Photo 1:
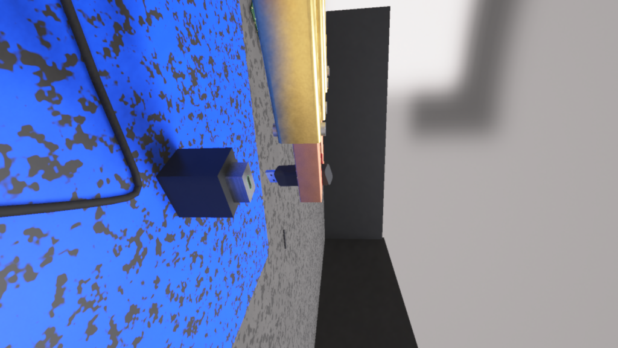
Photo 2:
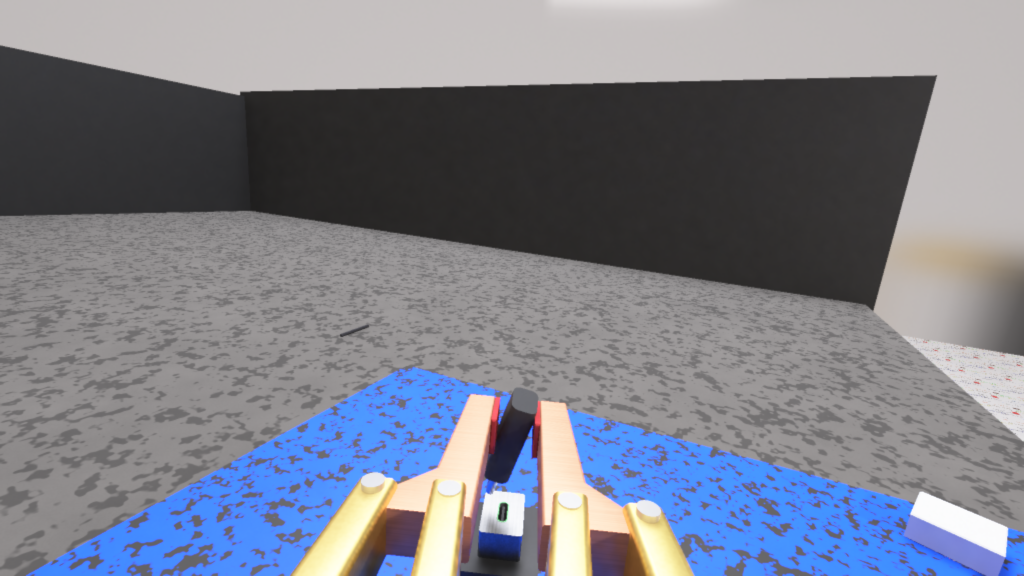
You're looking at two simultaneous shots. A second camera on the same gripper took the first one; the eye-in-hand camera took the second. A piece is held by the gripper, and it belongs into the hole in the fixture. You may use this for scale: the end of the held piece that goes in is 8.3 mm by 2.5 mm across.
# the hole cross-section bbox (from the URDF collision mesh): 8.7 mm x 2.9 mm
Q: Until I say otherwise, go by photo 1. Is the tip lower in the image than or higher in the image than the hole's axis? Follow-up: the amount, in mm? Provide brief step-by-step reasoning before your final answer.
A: Tip at (268, 176), hole at (249, 182)
Gap along the axis ≈ 9.8 mm
Pushed straight in, it lands at (251, 176)
Its miss has a component of 5.9 px toward the top of the picture
Scale that way ≈ 1.81 px/mm
Offset = 5.9 / 1.81 = 3.3 mm
Answer: Higher, 3.3 mm
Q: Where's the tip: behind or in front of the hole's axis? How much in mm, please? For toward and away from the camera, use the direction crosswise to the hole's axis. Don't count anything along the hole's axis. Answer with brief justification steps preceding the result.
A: Photo 1: tip at (268, 176), hole at (249, 182)
Photo 2: tip at (490, 484), hole at (503, 511)
Let g be the gap along the axis, d the offset away from photo 1's camera, and s the offset downward in photo 1
s ≈ -3.2 mm
In photo 1 it looks 10.4 mm out along the axis: 0.95 g + 0.32 d = 10.4
In photo 2 it looks -4.6 mm across the axis (right is positive): -0.74 d + 0.67 s = -4.6
Solving: g = 9.8 mm, d = 3.3 mm
Answer: Behind, 3.3 mm
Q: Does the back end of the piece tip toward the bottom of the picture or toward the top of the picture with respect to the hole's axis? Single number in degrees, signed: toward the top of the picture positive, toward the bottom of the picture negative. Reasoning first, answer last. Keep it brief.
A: Tip at (268, 176)
30 mm back along its center line: (318, 174)
If it were straight, that would be at (322, 175)
The difference has a component of 0.9 px toward the top of the picture
At about 1.91 px/mm, that's 0.9 / 1.91 = 0.5 mm
Its back end leans asin(0.5 / 30) = 1° that way, so its tip points toward the bottom of the picture
Answer: 1
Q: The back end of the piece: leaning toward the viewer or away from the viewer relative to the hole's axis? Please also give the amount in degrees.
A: Toward, 19°
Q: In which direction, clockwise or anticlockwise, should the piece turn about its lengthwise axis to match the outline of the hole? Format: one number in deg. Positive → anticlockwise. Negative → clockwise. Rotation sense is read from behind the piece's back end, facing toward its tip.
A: -1
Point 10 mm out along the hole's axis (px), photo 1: (267, 182)
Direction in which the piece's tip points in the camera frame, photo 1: [-0.90, 0.03, 0.43]
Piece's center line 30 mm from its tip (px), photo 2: (519, 415)
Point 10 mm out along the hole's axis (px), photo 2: (505, 484)
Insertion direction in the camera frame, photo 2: [-0.08, 0.97, 0.23]
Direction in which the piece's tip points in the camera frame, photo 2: [-0.29, 0.85, 0.44]
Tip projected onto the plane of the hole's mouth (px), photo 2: (488, 510)
